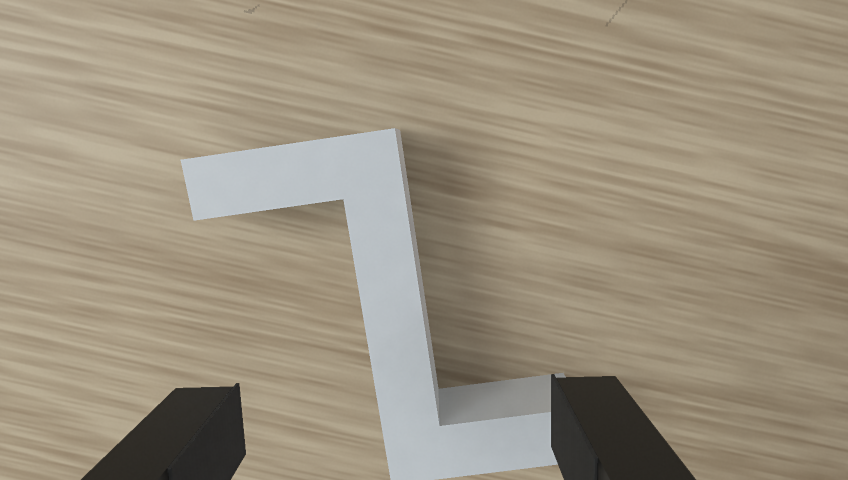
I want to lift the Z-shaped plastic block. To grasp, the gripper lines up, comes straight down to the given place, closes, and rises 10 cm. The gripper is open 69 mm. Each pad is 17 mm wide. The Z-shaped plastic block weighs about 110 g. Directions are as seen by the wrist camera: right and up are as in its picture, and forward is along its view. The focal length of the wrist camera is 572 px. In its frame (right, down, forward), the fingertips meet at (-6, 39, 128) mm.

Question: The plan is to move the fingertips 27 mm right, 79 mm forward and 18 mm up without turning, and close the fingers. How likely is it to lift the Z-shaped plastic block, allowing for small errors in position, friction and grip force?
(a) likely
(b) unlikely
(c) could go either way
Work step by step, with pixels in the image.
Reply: Open fingertips: (387, 301) and (578, 295)
Their height above the table: 7 mm
Way in: a finger hits the Z-shaped plastic block at (381, 344).
Answer: b
